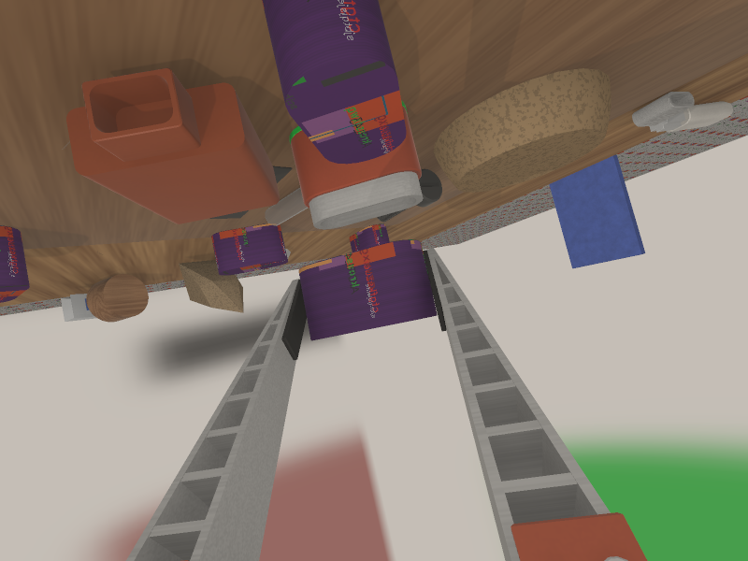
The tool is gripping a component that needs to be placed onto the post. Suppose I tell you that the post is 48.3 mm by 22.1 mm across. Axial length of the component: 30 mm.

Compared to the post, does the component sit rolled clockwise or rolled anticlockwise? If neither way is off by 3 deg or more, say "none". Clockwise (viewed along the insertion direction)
anticlockwise

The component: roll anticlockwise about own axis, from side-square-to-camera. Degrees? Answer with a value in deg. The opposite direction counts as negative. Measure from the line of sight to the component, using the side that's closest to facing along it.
19

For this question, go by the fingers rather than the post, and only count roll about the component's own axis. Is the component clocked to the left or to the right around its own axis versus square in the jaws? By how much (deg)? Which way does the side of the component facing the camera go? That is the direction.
9 deg left

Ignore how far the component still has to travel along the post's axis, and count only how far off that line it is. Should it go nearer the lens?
No

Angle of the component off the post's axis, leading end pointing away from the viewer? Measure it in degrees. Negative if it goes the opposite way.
3

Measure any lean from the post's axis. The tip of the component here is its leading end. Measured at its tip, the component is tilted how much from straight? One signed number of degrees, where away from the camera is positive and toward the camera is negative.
+3°

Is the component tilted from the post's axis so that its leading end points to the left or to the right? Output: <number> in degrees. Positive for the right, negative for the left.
2

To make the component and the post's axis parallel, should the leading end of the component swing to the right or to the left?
left

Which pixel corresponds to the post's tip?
[368, 213]

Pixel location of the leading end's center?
[358, 257]

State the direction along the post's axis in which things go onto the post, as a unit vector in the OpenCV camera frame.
[-0.23, -0.97, 0.07]

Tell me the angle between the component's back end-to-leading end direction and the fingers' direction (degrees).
49

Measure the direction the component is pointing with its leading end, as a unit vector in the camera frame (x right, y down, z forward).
[-0.20, -0.97, 0.13]

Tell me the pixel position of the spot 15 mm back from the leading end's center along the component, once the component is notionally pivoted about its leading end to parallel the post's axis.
[366, 292]

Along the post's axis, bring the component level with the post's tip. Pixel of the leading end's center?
[348, 215]
